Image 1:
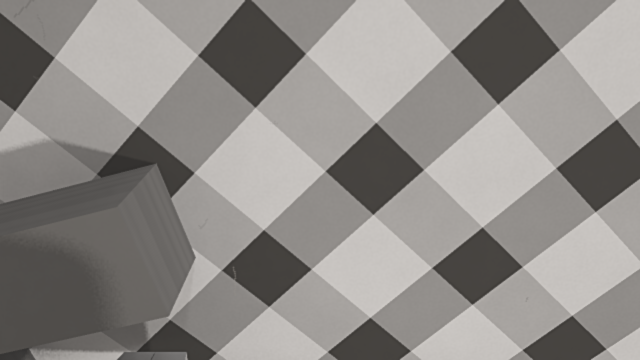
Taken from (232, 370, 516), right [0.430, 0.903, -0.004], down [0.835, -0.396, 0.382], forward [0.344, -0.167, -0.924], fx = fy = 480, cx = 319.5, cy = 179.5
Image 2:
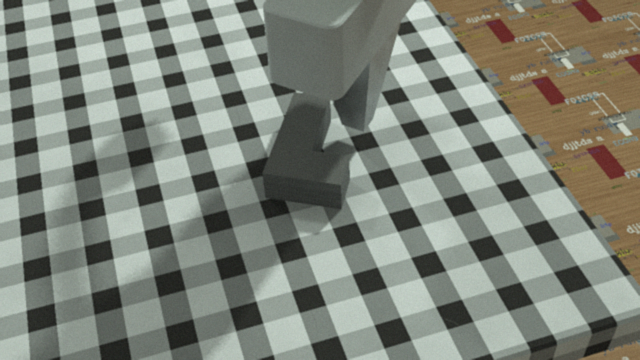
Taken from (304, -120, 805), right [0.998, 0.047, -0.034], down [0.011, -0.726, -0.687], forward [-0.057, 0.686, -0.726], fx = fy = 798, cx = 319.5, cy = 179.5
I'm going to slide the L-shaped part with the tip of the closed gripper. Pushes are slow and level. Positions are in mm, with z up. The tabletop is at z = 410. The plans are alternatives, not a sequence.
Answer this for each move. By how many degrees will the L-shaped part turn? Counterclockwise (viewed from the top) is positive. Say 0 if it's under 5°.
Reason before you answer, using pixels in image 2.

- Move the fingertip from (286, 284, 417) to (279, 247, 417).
Center of mass: (305, 153)
Path: (341, 141) to (329, 179)
Looking along the push, its line passes 21 mm left of the center of mass.
Pushing on the left turns it clockwise.
Answer: -17

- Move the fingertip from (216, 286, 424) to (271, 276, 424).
Center of mass: (305, 153)
Path: (241, 131) to (318, 142)
Looking along the push, its line passes 10 mm left of the center of mass.
Pushing on the left turns it clockwise.
Answer: -28
